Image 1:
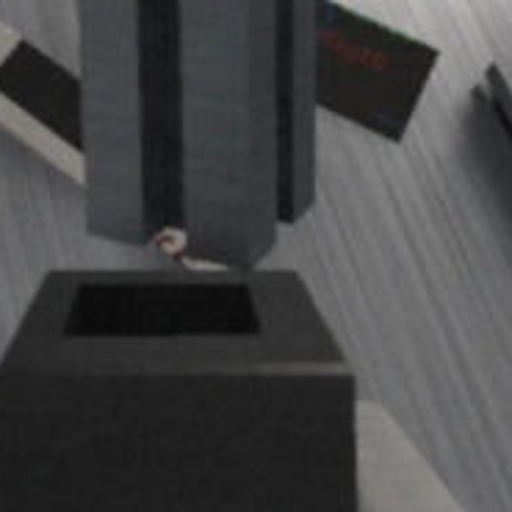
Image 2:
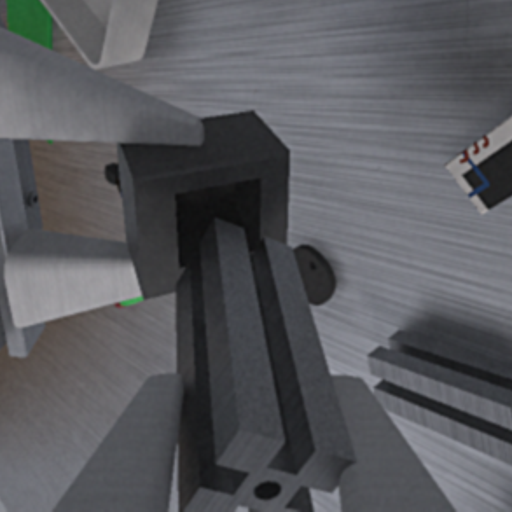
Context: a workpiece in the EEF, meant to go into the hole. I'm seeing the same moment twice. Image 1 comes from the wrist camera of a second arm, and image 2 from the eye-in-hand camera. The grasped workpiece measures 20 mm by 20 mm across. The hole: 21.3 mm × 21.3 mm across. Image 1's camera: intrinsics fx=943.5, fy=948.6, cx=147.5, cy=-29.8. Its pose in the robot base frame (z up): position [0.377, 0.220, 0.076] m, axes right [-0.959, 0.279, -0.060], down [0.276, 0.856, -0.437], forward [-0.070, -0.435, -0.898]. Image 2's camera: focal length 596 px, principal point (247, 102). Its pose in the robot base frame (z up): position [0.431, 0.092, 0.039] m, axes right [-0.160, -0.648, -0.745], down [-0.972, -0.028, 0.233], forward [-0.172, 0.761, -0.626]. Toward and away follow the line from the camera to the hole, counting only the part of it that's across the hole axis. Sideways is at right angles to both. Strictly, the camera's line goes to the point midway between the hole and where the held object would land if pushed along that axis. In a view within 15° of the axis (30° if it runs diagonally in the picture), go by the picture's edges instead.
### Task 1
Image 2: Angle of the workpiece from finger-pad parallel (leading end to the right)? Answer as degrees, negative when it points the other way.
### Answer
-7.5
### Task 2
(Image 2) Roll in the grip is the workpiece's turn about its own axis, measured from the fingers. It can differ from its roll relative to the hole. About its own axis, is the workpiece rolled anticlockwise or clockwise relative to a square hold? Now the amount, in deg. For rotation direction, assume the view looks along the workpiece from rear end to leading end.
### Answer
28.3 degrees clockwise
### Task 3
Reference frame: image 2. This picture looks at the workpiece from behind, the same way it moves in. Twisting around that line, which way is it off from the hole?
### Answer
Clockwise.
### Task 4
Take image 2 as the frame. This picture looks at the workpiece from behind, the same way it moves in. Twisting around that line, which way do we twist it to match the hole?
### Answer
Counterclockwise.
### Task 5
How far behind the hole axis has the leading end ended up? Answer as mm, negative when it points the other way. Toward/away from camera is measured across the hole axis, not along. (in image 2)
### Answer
4.7
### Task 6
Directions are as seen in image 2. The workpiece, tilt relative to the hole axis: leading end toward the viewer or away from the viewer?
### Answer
Away
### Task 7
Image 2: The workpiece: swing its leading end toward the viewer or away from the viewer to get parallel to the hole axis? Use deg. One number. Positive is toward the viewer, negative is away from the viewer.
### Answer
5.6
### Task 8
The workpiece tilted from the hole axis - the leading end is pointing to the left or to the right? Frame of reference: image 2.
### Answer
Right
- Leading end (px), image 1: (204, 217)
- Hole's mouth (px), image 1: (162, 307)
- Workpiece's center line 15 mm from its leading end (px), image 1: (202, 93)
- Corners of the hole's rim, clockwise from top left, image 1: (79, 283), (246, 283), (263, 335), (60, 336)
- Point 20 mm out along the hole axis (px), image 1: (160, 132)
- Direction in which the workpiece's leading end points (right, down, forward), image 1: [0.03, 0.99, 0.16]
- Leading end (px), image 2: (233, 265)
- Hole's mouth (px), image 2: (219, 223)
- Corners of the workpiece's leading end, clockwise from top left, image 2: (214, 217), (291, 246), (251, 310), (175, 284)
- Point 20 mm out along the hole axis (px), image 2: (248, 274)
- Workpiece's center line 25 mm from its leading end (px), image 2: (246, 348)
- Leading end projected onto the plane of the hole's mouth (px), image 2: (220, 240)
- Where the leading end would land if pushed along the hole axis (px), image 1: (206, 306)
